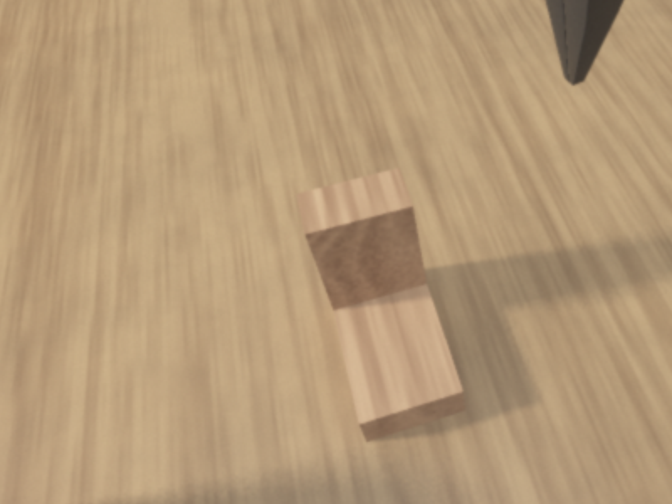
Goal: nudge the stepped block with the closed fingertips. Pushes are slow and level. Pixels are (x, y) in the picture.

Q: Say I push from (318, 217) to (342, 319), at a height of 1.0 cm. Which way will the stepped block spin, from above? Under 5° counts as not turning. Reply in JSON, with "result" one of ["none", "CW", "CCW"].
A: {"result": "CCW"}

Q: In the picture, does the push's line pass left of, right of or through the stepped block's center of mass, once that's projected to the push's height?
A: Left of it

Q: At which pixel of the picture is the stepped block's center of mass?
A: (380, 294)

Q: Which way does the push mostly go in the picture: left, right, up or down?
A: down
